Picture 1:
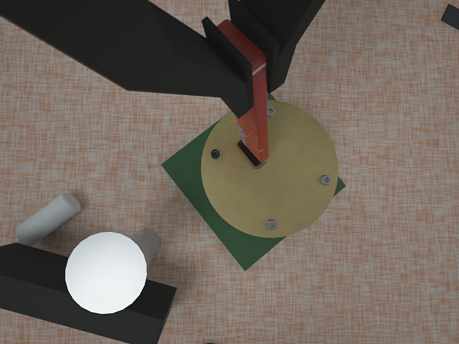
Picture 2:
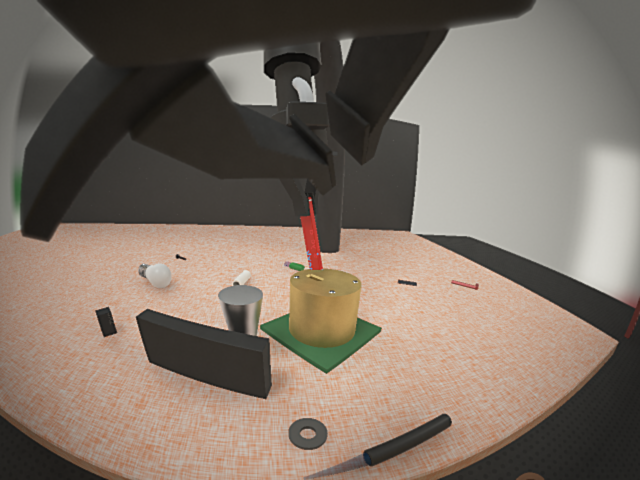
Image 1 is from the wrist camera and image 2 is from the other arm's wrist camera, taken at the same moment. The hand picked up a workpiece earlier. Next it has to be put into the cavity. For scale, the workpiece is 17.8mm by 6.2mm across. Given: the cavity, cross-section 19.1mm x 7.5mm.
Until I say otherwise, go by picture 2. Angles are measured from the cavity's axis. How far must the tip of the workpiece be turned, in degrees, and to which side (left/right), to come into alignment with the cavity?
13 degrees, left
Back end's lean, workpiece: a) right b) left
b
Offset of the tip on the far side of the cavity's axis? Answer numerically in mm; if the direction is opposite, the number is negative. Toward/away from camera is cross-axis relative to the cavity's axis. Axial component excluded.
0
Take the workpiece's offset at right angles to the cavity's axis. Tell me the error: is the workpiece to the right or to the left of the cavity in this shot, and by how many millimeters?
To the right, 1 millimeter
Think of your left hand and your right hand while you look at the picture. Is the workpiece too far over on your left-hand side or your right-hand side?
It's too far over on the right-hand side.
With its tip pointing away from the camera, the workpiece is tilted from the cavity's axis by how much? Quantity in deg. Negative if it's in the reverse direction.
-9
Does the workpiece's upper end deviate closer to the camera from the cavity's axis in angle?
No
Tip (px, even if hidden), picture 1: (255, 148)
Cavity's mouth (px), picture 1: (251, 151)
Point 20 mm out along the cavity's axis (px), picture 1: (255, 145)
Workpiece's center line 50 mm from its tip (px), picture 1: (248, 104)
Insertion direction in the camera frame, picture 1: [-0.05, 0.09, 0.99]
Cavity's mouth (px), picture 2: (314, 277)
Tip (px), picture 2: (316, 269)
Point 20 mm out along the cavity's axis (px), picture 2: (315, 261)
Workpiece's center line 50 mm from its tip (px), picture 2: (309, 227)
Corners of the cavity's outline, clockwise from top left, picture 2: (306, 275), (311, 274), (322, 279), (318, 280)
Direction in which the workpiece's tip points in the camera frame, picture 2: [0.17, 0.98, 0.08]
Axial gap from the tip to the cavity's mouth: 10 mm
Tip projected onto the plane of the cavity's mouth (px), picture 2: (315, 277)
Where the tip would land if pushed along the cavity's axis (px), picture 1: (252, 151)
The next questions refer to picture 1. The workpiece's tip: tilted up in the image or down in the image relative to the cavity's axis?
Down
